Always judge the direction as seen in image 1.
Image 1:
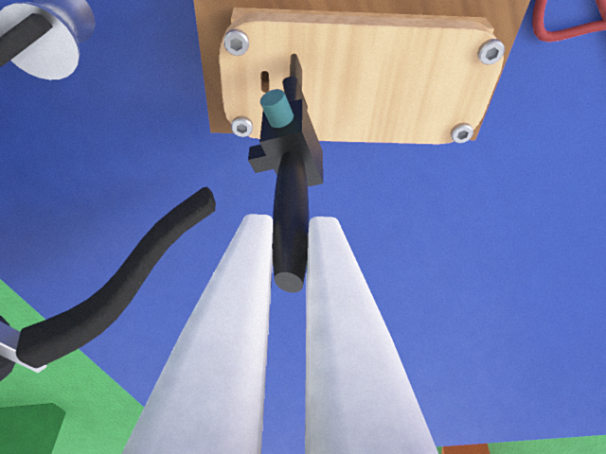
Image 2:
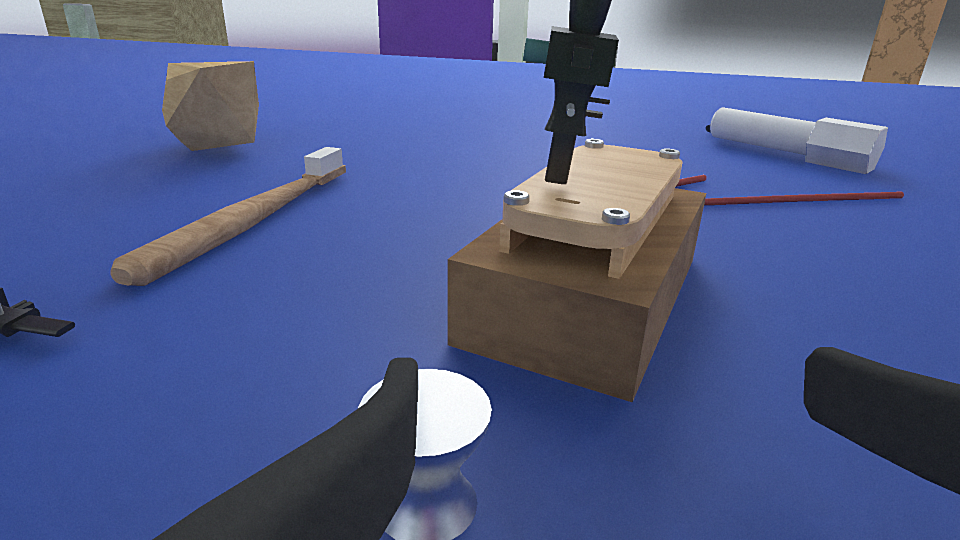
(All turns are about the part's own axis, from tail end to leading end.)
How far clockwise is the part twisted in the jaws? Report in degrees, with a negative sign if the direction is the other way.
-20

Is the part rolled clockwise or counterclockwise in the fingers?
Counterclockwise
